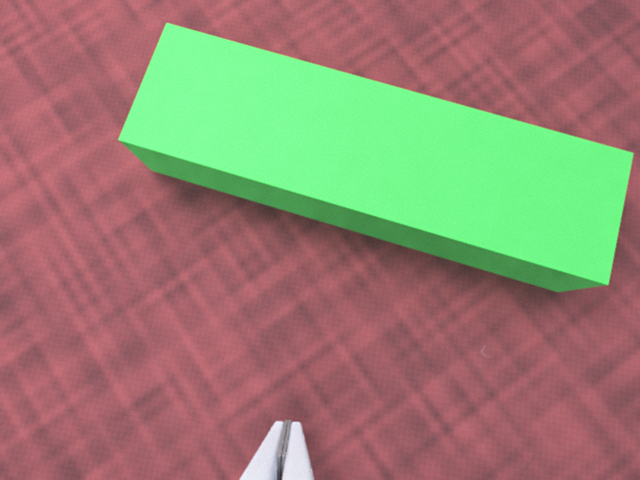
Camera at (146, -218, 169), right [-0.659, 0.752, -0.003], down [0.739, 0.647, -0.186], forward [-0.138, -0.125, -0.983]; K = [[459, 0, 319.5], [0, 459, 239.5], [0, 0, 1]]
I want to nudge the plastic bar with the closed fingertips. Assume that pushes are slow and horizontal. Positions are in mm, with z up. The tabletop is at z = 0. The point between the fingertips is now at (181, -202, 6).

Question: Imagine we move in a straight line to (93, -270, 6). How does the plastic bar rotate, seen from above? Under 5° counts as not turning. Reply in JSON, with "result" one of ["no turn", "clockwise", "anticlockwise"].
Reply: {"result": "clockwise"}

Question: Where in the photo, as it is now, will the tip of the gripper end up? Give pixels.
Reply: (309, 126)

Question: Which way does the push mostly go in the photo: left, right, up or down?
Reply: up
